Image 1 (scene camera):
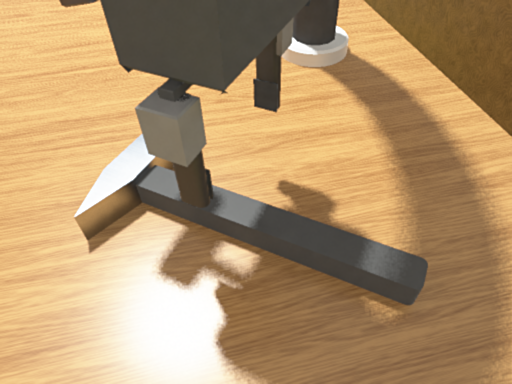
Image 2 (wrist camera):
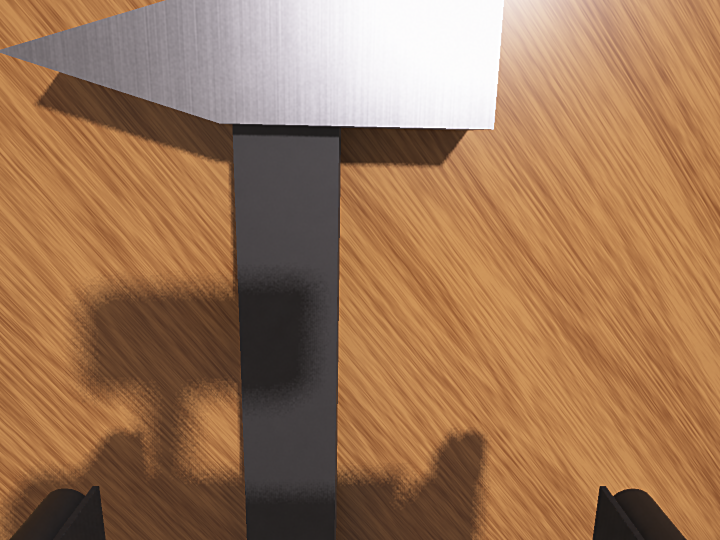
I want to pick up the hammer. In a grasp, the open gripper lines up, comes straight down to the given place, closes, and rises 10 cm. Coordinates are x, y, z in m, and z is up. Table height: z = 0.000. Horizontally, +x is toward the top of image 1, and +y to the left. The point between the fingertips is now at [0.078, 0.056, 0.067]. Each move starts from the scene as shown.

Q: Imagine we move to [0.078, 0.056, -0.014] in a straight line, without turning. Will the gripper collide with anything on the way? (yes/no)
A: yes

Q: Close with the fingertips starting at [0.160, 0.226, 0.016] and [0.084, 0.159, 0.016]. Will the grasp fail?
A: Yes

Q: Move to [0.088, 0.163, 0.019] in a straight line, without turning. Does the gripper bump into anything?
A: Yes

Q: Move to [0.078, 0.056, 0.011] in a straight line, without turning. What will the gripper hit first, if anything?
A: Nothing
